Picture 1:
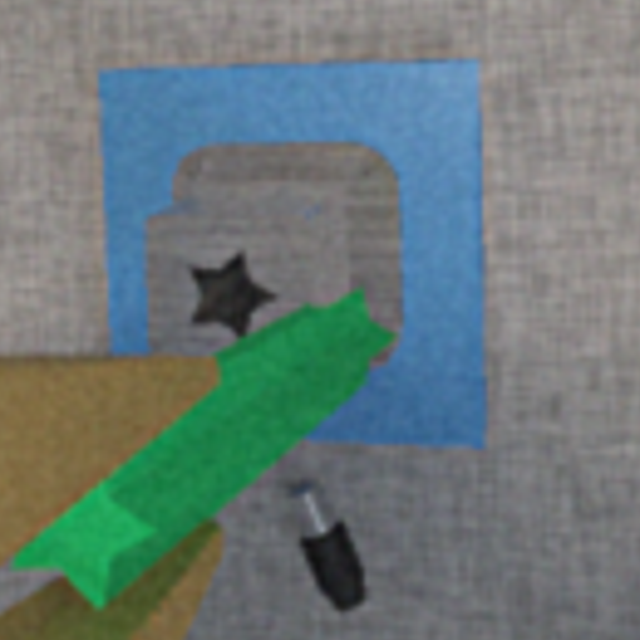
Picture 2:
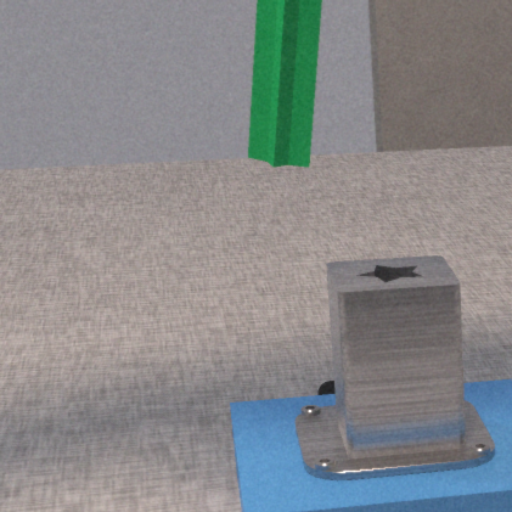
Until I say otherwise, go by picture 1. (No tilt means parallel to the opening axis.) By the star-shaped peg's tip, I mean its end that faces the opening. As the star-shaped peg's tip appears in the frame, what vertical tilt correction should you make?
Tip tilted up
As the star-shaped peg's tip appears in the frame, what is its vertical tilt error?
Tip tilted down
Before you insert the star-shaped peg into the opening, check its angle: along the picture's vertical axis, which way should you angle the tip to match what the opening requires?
Up
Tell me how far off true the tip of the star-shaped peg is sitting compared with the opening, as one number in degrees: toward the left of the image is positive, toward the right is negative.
-8°
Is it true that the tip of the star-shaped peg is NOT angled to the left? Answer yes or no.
yes
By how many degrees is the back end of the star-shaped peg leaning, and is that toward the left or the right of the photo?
8°, toward the left.
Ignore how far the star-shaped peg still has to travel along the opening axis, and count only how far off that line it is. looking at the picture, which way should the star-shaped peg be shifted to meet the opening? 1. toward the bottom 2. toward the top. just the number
1
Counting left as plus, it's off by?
-29.1 mm
